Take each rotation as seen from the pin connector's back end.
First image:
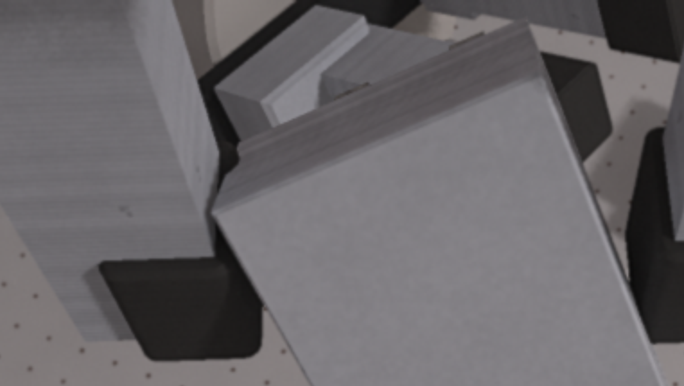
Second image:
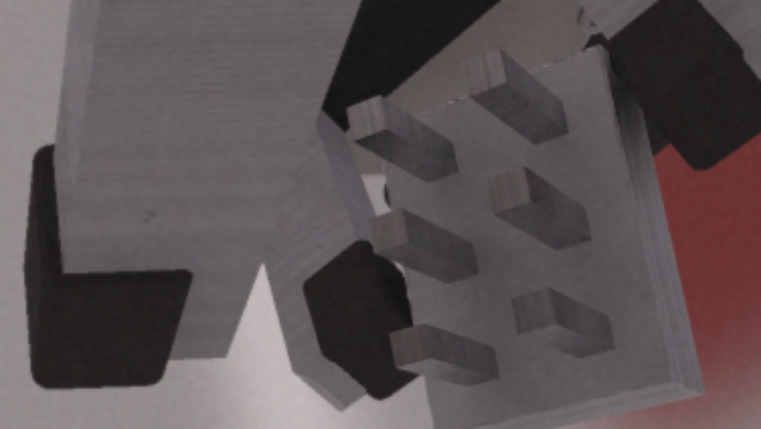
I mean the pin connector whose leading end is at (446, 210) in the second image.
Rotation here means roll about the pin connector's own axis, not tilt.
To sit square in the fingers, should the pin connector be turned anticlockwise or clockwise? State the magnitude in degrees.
clockwise, 22°
